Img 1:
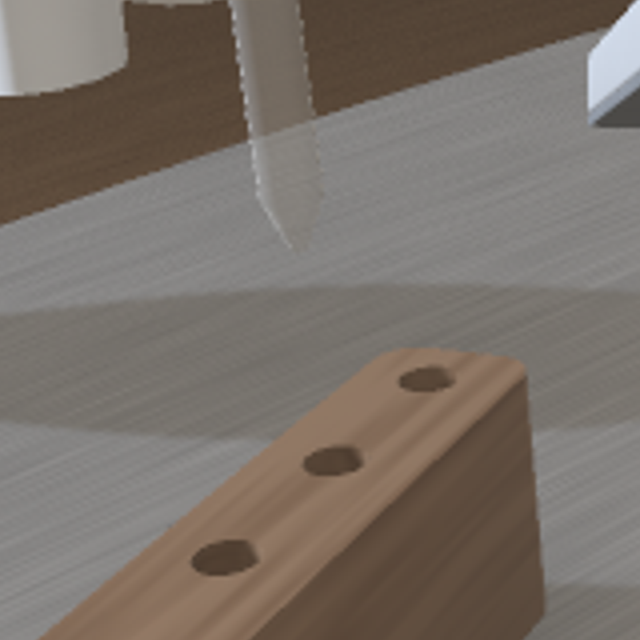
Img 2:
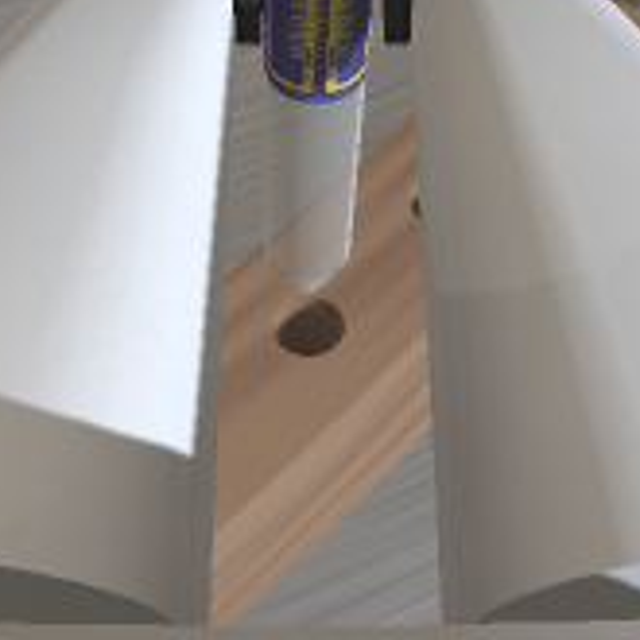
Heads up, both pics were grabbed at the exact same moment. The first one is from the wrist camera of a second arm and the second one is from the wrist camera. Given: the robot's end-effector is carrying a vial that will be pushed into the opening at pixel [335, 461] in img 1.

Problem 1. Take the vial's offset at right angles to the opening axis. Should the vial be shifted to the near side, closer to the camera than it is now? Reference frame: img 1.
Yes
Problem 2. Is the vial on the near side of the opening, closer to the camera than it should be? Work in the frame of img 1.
No
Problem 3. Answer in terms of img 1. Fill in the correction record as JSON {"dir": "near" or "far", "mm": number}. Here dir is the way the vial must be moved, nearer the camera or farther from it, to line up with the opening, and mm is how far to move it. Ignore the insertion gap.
{"dir": "near", "mm": 11.0}
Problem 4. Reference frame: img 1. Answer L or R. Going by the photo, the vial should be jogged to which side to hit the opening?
R
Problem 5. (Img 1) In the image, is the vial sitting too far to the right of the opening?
No
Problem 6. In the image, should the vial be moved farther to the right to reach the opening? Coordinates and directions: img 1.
Yes
